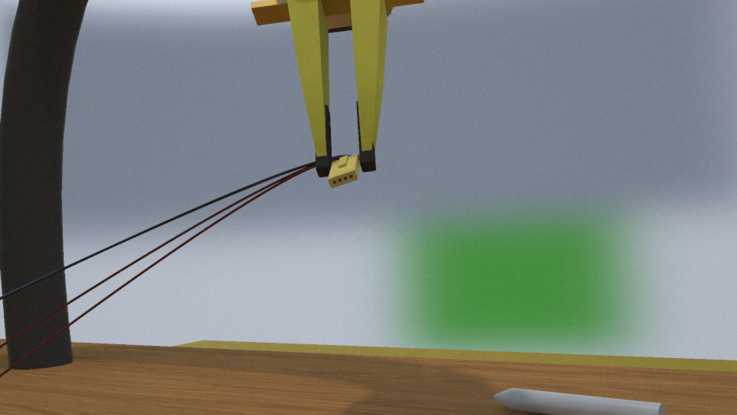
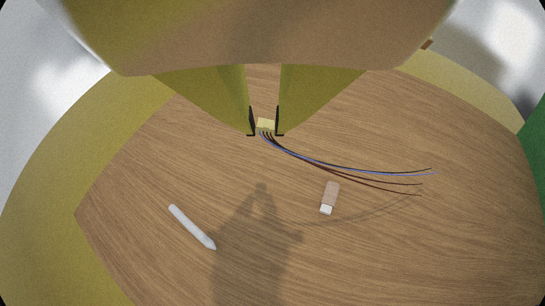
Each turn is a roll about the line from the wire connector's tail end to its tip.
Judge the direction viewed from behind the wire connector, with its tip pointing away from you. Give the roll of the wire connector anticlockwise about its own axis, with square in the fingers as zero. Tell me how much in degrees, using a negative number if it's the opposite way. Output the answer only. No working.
-13
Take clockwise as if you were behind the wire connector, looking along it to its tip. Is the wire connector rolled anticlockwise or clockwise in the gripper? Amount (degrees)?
13° clockwise
